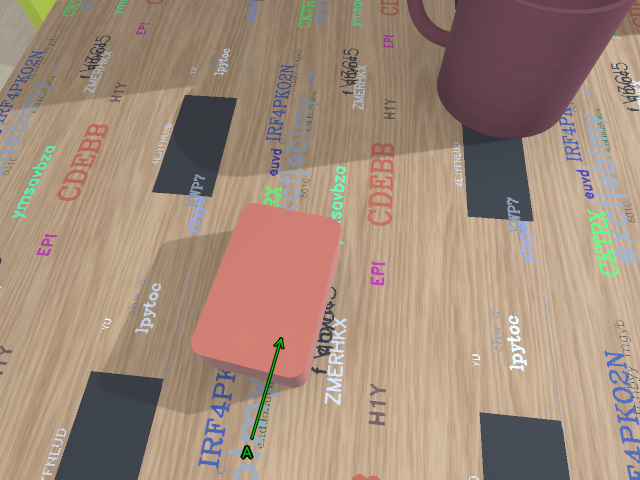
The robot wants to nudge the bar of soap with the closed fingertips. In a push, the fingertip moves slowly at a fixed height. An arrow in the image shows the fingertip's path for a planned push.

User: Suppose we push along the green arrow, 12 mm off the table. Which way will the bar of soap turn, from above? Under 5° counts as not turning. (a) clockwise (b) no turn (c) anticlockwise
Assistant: c
